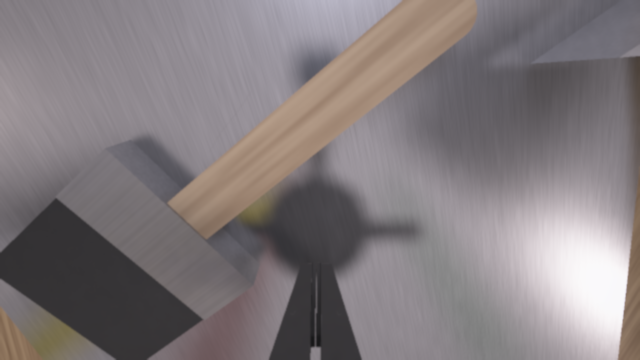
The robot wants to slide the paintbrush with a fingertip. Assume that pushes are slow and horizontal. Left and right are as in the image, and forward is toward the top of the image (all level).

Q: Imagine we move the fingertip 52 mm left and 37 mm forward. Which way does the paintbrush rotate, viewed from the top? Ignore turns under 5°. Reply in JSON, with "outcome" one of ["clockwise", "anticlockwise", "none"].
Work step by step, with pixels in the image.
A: The push goes from (316, 268) to (167, 181).
In the image, it goes mostly left.
The center of mass is at (184, 222).
The push's line passes above the center of mass.
Pushing left, above the center of mass, turns it counterclockwise.
Answer: {"outcome": "anticlockwise"}
